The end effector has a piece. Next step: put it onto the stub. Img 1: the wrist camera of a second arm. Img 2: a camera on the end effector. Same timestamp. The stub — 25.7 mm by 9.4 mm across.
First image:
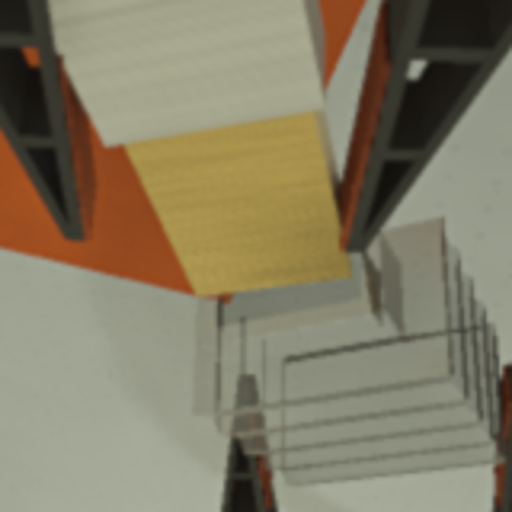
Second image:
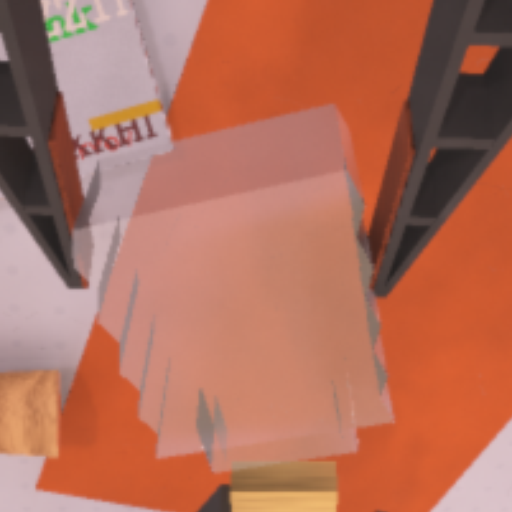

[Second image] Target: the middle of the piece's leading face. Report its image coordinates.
(283, 437)
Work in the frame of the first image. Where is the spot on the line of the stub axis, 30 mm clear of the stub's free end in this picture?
(304, 354)
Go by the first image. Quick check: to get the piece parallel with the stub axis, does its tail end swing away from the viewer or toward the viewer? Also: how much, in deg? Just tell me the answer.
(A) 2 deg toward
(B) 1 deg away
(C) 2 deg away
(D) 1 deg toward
A
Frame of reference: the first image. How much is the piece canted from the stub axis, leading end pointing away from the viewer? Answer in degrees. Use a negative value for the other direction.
-2
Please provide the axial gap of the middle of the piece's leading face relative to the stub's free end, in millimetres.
11.1
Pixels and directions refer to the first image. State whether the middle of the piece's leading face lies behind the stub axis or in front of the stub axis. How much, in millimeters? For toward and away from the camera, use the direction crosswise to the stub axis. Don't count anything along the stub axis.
2.9 mm behind
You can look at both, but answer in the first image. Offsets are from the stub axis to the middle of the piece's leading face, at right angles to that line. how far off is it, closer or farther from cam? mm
farther, 2.9 mm
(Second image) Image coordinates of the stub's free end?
(283, 476)
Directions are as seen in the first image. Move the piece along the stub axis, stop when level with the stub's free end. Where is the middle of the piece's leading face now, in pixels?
(273, 248)
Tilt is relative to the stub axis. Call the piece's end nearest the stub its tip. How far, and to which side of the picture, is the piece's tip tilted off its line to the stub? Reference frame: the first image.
12° to the left
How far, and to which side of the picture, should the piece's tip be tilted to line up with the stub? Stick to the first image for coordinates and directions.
12° to the right
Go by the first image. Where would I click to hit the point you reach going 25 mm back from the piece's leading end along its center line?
(333, 342)
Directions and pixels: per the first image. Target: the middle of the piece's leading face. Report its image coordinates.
(286, 285)
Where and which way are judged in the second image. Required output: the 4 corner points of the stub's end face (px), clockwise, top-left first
(231, 461), (335, 461), (338, 492), (230, 491)
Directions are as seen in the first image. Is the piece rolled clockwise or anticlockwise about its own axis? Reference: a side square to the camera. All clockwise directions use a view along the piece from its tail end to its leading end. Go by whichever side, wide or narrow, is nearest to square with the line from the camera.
Anticlockwise
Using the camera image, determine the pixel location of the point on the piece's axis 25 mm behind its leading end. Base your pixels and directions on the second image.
(260, 354)
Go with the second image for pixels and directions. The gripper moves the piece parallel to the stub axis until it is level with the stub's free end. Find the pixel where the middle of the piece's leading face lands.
(283, 466)
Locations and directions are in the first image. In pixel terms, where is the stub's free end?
(272, 263)
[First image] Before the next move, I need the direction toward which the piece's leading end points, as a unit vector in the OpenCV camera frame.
[-0.47, -0.31, -0.82]
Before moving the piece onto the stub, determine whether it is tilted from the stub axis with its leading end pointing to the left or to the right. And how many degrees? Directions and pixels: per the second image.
11 deg right
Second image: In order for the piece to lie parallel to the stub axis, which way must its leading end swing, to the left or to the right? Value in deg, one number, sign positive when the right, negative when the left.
-11
